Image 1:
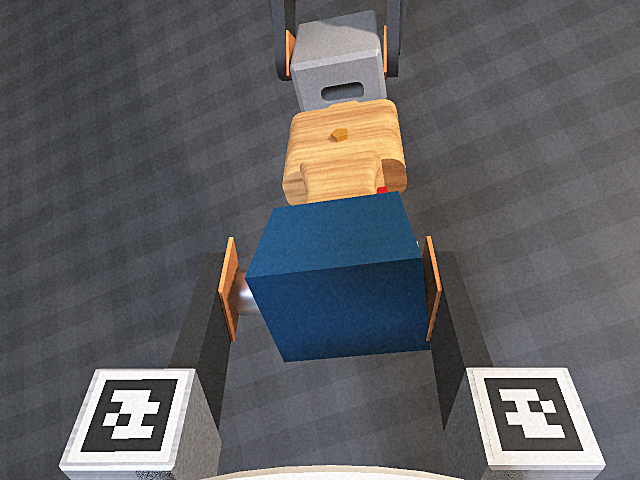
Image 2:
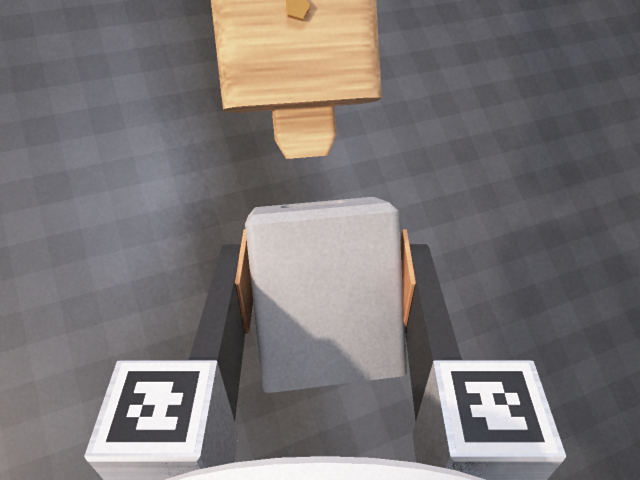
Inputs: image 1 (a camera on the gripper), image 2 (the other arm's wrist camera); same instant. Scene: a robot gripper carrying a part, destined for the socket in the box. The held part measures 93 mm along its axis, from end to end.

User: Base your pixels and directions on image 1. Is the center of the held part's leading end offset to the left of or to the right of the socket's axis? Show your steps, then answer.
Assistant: Tip at (344,106), socket at (342,92)
Gap along the axis ≈ 11.3 mm
Pushed straight in, it lands at (344,91)
Its miss has a component of 1.8 px to the right
Scale that way ≈ 2.66 px/mm
Offset = 1.8 / 2.66 = 0.7 mm
Answer: right

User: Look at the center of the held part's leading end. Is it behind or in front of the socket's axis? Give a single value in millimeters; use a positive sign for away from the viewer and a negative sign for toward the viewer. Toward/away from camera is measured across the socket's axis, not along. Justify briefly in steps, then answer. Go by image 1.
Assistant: Image 1: tip at (344,106), socket at (342,92)
Image 2: tip at (307,157), socket at (314,204)
Let g be the gap along the axis, d the offset away from image 1's camera, and s the offset to the right in image 1
s ≈ 0.7 mm
In image 1 it looks 4.7 mm out along the axis: 0.46 g + 0.89 d = 4.7
In image 2 it looks 11.2 mm out along the axis: 1.0 g + 0.1 d + 0.01 s = 11.2
Solving: g = 11.2 mm, d = -0.5 mm
Answer: -0.5

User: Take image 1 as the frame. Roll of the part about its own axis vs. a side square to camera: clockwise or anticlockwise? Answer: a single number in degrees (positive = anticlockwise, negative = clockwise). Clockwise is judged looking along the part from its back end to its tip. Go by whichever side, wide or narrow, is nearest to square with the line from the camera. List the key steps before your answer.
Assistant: Across its tip, its midline runs from (330,108) to (357,104)
Square to the camera, that would run from (330,106) to (358,106)
So it's rolled about 10° anticlockwise
Answer: 10

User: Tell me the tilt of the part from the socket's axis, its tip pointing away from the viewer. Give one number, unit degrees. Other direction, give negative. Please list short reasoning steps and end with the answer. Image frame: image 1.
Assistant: Tip at (344,106)
50 mm back along its center line: (344,193)
If it were straight, that would be at (344,193)
The difference has a component of 0.0 px toward the viewer
At about 2.73 px/mm, that's 0.0 / 2.73 = 0.0 mm
Its back end leans asin(0.0 / 50) = 0° that way
Answer: 0

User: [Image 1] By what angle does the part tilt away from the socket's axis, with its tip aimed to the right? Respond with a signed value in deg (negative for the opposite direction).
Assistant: 0

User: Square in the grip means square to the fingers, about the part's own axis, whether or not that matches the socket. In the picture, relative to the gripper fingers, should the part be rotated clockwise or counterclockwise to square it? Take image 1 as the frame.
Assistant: It should be rotated clockwise.
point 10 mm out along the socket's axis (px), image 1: (342,106)
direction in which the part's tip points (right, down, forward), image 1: [0.03, -0.70, 0.72]
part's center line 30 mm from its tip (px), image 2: (295,22)
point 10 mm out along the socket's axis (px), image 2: (310,162)
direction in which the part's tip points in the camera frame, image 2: [0.08, 0.98, 0.17]
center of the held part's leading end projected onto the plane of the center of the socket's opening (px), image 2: (311,204)
